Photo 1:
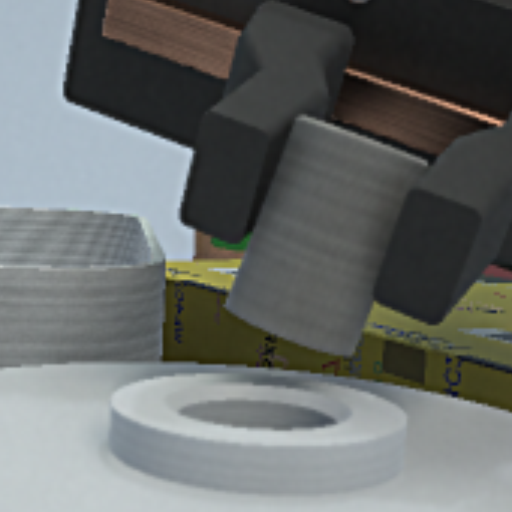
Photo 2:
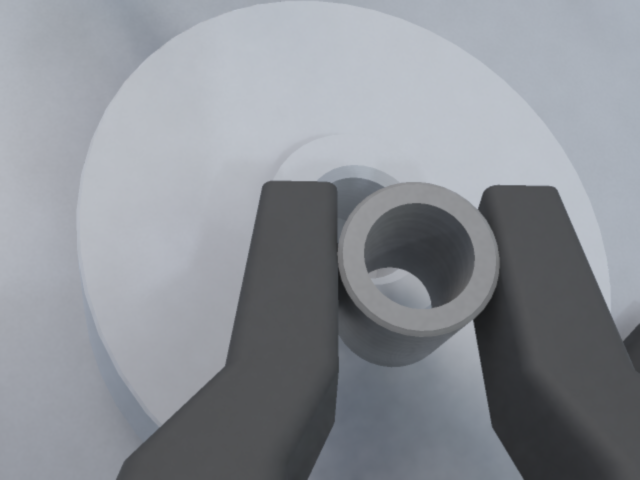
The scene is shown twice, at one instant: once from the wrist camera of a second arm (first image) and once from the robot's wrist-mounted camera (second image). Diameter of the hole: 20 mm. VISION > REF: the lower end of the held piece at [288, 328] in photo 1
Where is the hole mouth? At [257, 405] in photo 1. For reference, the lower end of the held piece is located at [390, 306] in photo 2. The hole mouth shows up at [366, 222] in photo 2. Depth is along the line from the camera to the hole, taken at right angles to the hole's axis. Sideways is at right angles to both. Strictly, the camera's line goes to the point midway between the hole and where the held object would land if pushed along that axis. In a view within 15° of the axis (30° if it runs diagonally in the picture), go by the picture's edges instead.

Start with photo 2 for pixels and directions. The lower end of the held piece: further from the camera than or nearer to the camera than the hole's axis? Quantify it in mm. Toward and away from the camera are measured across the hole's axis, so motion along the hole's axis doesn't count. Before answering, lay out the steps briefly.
Photo 2: leading end at [390, 306], hole at [366, 222]
Photo 1: leading end at [288, 328], hole at [257, 405]
Let g be the gap along the axis, d the offset away from photo 2's camera, and s the offset downward in photo 2
s ≈ 13.2 mm
In photo 2 it looks -7.2 mm out along the axis: 0.54 g + 0.83 d - 0.09 s = -7.2
In photo 1 it looks 10.8 mm out along the axis: 0.97 g - 0.12 d + 0.2 s = 10.8
Solving: g = 7.0 mm, d = -11.8 mm
So: nearer, 11.8 mm

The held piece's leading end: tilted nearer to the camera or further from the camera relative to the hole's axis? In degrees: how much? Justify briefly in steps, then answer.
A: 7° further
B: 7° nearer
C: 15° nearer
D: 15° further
If it were straight, the held piece would be seen about 29° from end-on
It's seen about 14° from end-on
Its tail end leans 29 - 14 = 15° nearer to the camera, so its leading end points further from the camera
So: D
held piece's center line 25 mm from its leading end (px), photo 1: [356, 157]
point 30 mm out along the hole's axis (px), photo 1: [272, 162]
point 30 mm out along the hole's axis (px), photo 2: [447, 134]
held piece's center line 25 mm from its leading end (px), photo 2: [415, 261]
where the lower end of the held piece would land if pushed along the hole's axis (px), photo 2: [374, 318]
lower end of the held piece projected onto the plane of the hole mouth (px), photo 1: [285, 378]
